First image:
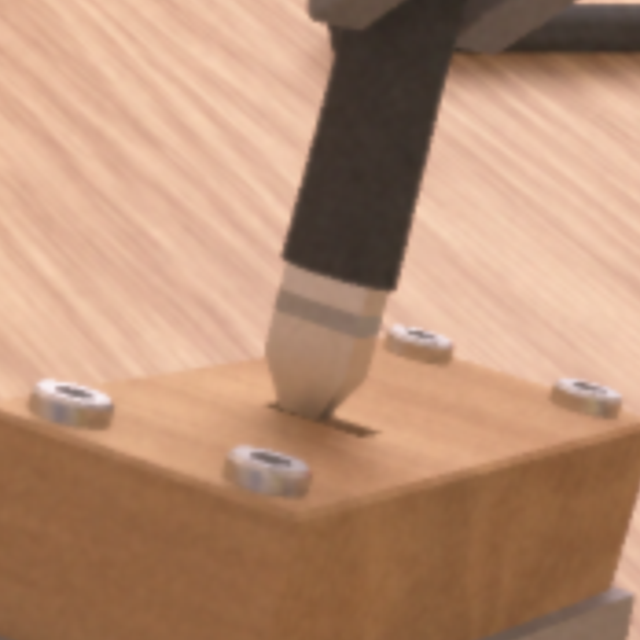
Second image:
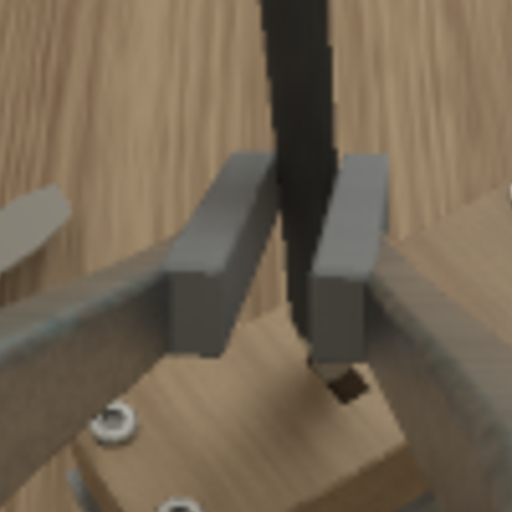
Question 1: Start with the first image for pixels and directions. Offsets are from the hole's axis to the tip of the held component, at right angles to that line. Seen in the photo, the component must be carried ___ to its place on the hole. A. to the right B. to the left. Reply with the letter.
A
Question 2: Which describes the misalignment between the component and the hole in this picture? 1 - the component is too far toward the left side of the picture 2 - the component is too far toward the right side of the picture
1
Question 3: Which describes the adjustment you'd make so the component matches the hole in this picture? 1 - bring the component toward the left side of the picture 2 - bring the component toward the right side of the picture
2
